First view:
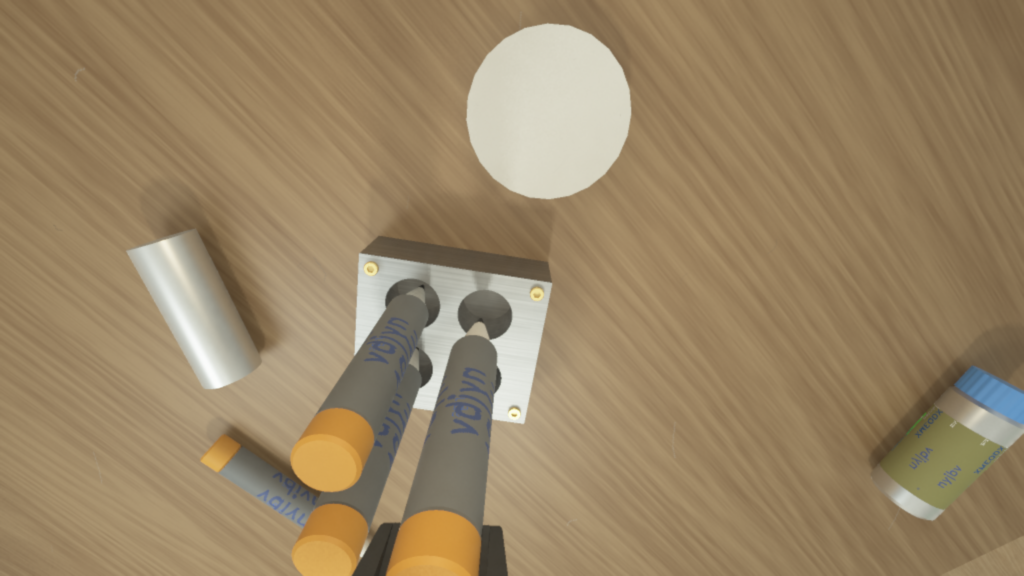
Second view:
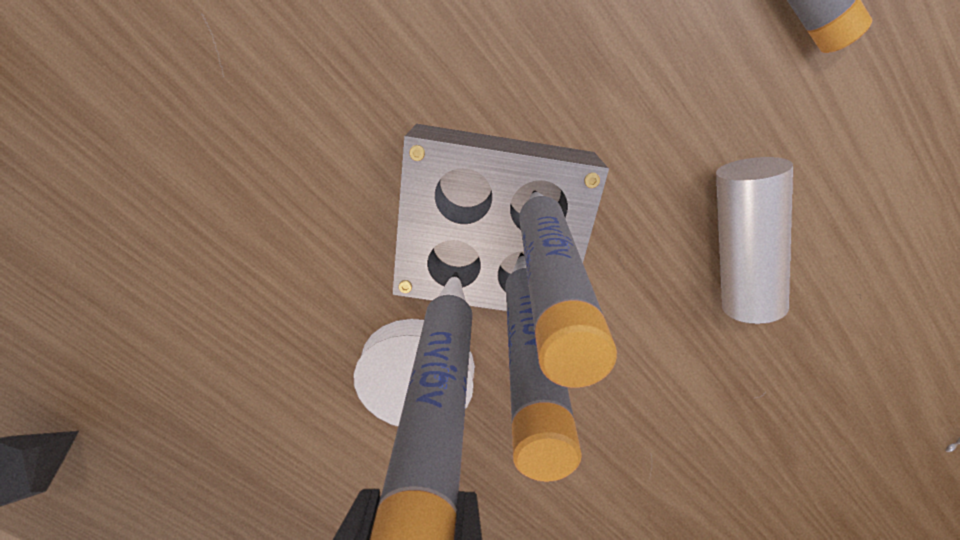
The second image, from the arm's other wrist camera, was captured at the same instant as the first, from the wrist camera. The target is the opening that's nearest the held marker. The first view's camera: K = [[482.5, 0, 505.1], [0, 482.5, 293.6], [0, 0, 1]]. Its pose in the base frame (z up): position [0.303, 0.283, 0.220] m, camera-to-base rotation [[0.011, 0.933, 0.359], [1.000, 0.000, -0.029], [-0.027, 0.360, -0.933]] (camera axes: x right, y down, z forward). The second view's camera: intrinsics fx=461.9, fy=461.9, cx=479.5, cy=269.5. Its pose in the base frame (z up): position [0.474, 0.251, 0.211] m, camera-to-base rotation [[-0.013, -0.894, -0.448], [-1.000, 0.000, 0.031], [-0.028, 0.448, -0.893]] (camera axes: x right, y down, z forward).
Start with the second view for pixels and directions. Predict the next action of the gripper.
It's lined up and straight, so slide it straight in.
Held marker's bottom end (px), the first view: [480, 319]
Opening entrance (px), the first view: [484, 315]
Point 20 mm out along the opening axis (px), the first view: [481, 336]
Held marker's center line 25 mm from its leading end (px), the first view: [475, 347]
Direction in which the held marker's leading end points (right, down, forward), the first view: [0.03, -0.35, 0.94]
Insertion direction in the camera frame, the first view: [0.03, -0.36, 0.93]
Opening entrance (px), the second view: [453, 265]
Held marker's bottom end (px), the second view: [455, 273]
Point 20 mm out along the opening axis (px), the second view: [450, 287]
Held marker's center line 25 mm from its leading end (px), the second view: [451, 304]
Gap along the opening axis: 6.4 mm
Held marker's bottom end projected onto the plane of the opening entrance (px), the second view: [457, 266]
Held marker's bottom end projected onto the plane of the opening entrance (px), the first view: [481, 313]
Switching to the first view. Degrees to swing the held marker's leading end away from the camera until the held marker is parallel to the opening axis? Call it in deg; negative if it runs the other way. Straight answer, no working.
-1
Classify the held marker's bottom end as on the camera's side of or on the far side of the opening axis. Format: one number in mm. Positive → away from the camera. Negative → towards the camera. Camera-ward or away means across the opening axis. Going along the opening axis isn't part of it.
-0.6
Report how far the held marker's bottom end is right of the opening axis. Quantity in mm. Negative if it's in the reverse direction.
-1.5
